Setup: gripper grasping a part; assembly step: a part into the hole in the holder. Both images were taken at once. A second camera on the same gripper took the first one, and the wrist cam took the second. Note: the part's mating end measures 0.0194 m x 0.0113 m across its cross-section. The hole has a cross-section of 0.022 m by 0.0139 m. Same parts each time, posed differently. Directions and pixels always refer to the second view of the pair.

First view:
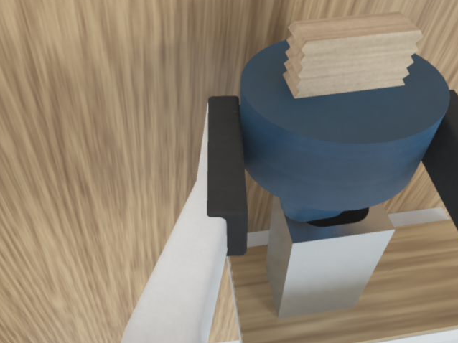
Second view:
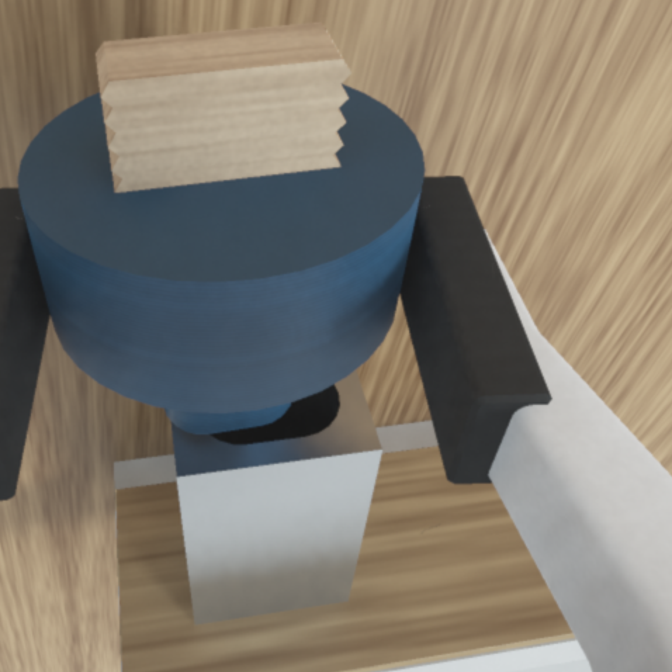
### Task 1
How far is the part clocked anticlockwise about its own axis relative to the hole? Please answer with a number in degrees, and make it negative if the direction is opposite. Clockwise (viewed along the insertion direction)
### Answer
2

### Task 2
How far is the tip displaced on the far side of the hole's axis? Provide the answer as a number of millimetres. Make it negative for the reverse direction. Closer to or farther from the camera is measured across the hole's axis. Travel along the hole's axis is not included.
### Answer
-0.4

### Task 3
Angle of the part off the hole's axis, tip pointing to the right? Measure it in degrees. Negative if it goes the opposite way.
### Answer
0

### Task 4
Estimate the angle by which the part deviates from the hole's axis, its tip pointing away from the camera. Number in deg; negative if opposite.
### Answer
0

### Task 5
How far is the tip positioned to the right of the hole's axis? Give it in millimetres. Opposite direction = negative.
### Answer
-5.9
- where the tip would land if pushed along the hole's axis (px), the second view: x=228, y=404
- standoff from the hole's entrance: 1.0 mm

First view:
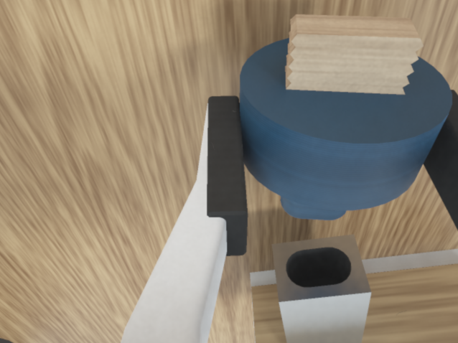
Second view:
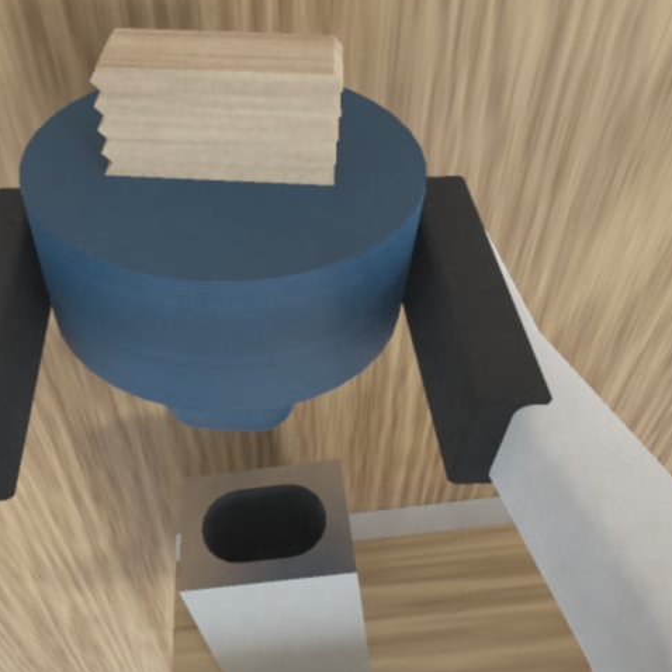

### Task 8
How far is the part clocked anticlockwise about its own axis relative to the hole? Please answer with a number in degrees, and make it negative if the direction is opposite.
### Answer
-7

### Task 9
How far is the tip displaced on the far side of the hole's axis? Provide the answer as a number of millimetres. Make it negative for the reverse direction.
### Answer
4.0

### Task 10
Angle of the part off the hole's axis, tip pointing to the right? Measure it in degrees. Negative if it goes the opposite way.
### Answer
-9
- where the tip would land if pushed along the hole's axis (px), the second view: x=260, y=501
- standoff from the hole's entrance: 30.6 mm

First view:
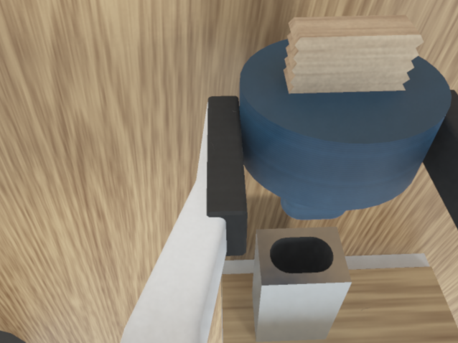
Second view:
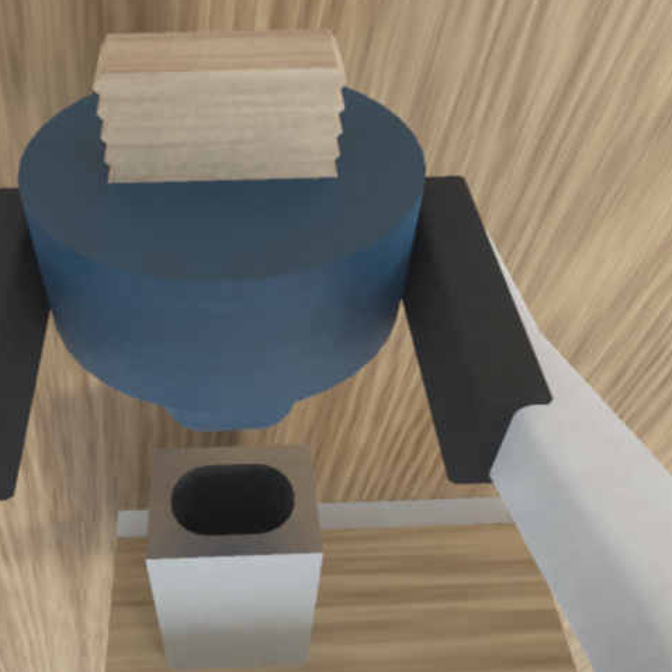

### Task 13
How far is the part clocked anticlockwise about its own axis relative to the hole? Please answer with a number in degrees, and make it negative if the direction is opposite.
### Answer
0

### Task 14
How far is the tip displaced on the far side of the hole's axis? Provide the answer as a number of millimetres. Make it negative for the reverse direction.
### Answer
0.0

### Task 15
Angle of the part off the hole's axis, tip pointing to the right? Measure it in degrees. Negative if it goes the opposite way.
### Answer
0

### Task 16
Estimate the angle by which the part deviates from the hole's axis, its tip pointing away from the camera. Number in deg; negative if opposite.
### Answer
0

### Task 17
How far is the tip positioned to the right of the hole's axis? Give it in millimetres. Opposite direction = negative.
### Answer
0.0
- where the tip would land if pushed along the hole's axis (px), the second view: x=232, y=498
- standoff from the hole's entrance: 28.8 mm

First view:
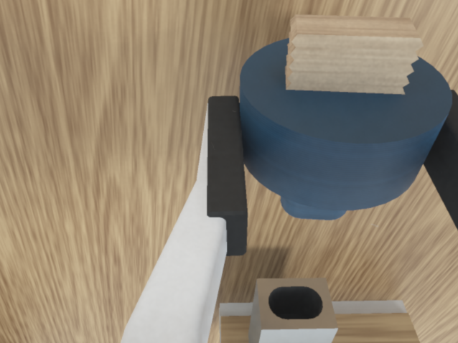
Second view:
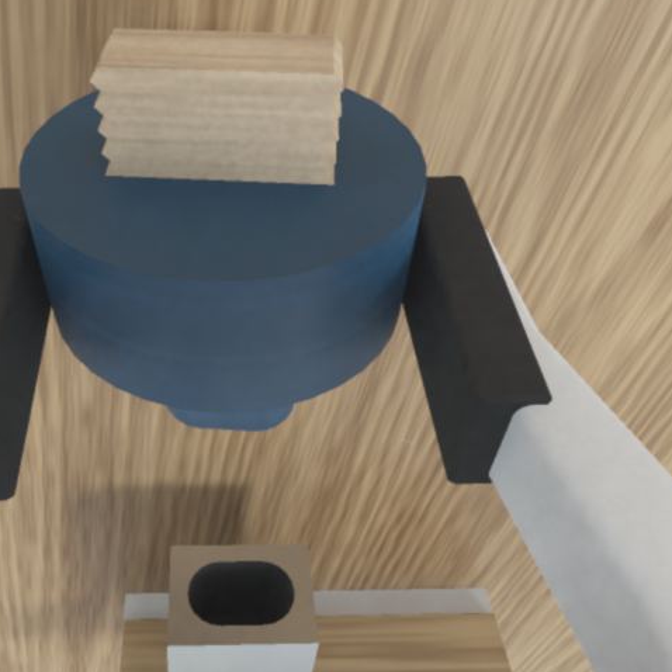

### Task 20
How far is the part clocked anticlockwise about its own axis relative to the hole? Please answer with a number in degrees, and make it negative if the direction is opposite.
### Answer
-6

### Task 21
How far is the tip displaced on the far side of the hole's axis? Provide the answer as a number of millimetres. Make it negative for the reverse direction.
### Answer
-2.5

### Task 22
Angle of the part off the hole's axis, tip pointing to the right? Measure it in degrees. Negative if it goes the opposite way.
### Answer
2

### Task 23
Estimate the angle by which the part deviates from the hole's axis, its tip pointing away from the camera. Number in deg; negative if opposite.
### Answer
5

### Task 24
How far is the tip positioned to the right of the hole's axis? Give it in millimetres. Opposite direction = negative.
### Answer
-4.1
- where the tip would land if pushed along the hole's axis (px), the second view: x=220, y=602
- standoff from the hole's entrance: 61.8 mm

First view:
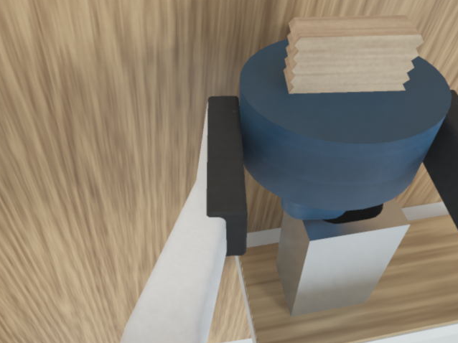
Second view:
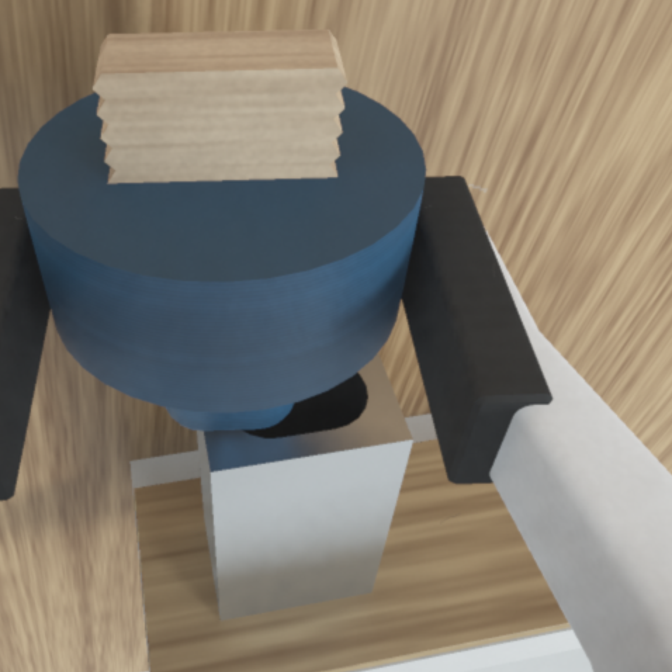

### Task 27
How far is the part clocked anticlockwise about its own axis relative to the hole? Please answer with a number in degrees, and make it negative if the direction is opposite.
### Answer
-8

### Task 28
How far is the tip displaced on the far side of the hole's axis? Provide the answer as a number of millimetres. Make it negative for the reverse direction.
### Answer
-1.6

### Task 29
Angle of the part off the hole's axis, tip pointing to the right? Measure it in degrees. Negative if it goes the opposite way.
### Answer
0

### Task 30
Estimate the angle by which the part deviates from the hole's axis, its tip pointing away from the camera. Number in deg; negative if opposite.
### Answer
0

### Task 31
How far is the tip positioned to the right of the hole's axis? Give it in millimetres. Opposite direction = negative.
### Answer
-10.0
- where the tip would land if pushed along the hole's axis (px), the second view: x=229, y=402
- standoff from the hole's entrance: 0.7 mm
